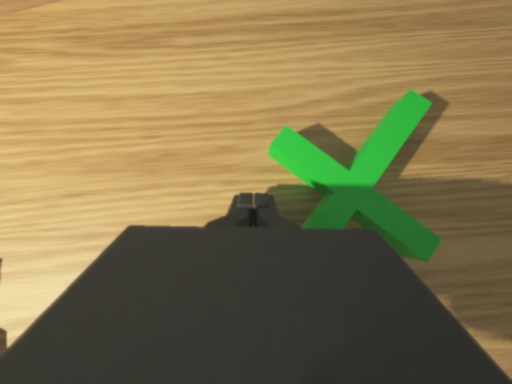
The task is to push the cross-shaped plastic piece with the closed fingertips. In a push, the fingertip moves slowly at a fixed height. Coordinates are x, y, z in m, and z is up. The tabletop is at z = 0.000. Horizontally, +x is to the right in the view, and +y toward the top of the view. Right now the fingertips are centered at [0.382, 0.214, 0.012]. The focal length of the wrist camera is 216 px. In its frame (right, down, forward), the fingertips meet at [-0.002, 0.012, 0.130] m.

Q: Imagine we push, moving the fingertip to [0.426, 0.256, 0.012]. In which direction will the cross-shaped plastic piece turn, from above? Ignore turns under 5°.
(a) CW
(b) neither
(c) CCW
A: a
